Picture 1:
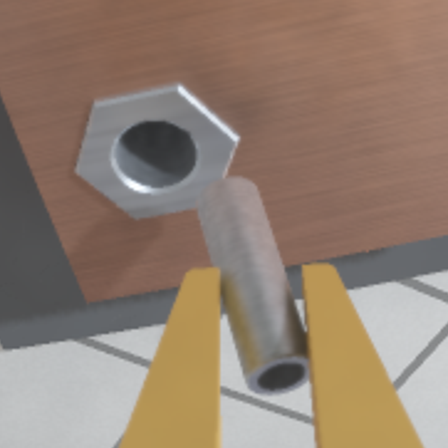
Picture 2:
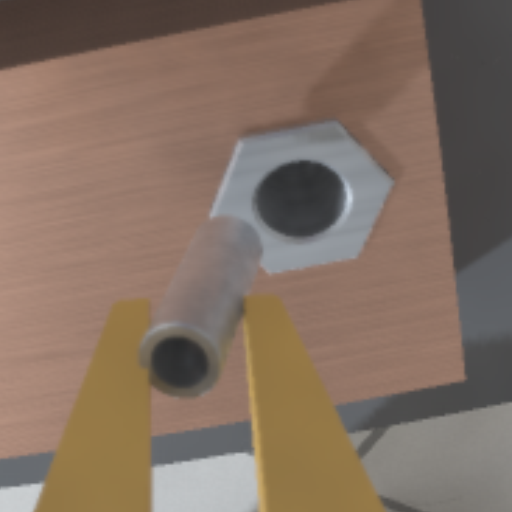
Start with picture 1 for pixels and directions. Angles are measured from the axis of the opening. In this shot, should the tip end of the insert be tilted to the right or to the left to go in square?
It should be tilted to the right.
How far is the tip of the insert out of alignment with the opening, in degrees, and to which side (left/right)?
12 degrees, left
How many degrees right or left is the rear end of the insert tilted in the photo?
12° right.
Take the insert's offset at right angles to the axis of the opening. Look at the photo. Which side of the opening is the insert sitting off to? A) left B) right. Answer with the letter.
B
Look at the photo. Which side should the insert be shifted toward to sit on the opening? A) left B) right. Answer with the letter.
A
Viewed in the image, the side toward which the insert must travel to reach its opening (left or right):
Left
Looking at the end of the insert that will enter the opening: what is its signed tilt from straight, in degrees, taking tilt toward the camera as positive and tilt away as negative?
11°
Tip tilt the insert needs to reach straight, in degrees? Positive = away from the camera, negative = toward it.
+11°
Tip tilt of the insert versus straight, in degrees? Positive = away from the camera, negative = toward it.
-11°
